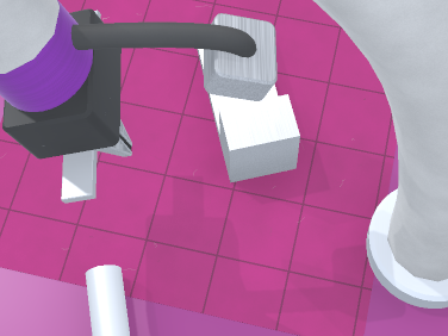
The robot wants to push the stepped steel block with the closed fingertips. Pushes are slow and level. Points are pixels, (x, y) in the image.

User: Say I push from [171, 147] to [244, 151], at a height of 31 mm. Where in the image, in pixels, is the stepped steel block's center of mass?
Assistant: [251, 119]

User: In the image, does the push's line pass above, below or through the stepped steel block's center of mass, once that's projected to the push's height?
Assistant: Below it

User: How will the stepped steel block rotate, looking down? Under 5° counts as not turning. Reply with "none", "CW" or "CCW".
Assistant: CCW
